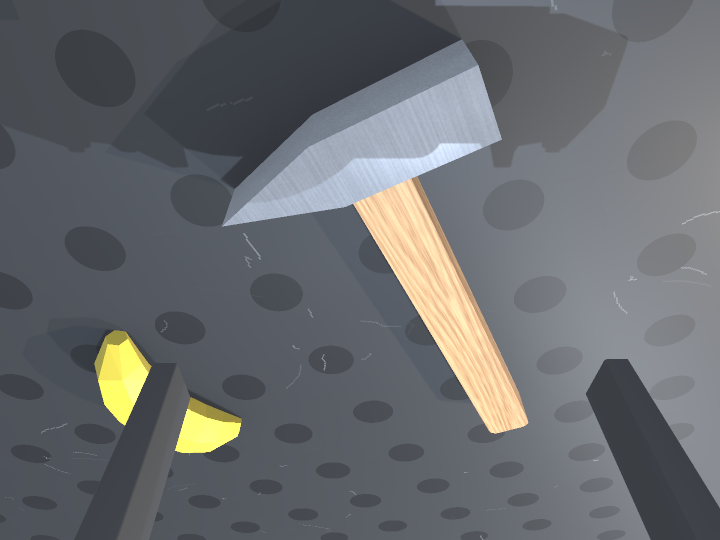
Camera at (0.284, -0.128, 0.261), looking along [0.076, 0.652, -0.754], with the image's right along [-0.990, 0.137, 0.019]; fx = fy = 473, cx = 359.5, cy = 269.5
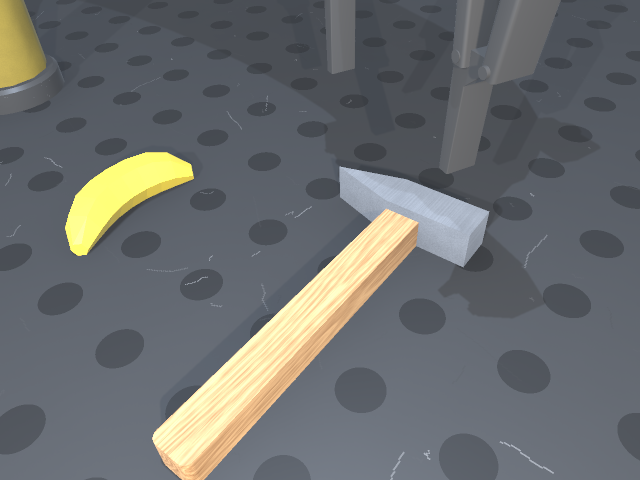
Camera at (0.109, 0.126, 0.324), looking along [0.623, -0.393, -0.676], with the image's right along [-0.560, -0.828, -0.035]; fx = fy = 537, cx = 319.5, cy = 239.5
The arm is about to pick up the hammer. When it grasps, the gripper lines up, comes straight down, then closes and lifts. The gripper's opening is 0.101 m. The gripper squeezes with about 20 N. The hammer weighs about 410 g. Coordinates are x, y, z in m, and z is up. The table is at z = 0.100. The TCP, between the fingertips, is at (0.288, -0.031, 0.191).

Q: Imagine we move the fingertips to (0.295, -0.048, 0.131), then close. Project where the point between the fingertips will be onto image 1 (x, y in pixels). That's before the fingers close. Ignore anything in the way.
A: (351, 196)

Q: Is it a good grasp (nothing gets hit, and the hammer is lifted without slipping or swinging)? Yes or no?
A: No

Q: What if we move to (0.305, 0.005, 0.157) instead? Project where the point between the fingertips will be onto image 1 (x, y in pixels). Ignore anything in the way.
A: (346, 365)

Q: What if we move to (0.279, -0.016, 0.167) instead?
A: (419, 341)
